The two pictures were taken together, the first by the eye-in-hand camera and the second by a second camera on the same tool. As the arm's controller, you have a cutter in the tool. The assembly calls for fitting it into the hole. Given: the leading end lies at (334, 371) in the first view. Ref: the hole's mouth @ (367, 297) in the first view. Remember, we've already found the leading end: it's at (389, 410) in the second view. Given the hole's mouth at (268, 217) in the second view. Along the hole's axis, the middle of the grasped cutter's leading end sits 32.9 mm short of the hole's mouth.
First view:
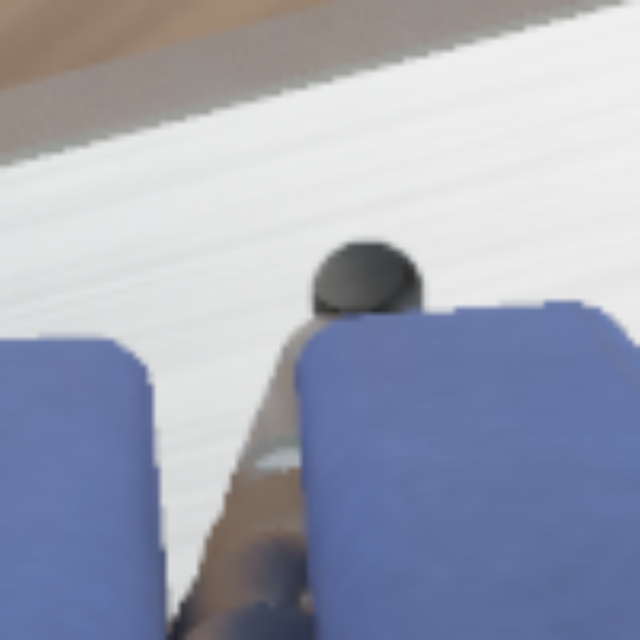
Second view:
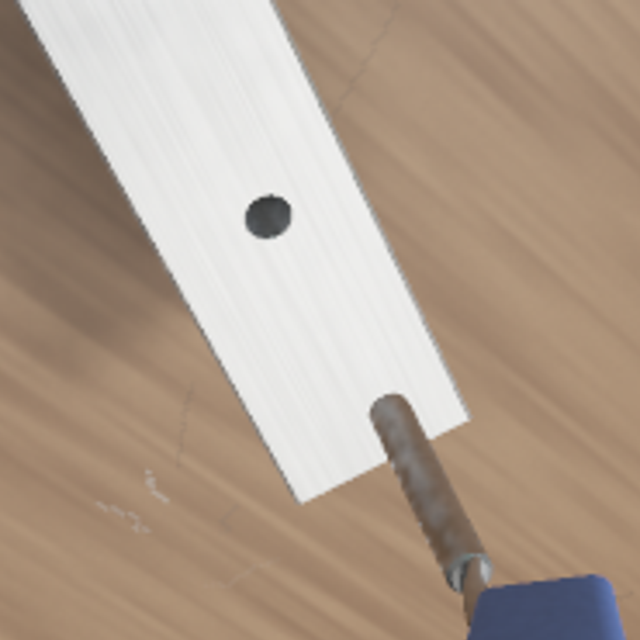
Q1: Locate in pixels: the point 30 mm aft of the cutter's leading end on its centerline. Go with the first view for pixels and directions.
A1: (275, 568)
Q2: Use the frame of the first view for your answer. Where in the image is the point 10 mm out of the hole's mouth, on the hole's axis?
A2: (380, 332)
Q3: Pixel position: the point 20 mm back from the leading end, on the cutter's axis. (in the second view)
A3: (462, 559)
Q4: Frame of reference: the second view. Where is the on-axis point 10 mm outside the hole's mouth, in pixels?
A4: (296, 280)
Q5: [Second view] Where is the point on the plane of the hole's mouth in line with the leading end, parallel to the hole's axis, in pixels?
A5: (284, 187)
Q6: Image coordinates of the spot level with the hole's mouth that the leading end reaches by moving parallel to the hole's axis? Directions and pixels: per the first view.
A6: (302, 247)
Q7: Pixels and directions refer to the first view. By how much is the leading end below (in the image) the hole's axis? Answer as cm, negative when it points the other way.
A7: -0.17
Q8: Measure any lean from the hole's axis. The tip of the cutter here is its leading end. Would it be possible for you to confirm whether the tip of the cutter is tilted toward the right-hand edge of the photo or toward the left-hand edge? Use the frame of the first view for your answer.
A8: It is tilted toward the right-hand edge.
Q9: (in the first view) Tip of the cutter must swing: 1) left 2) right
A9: 1
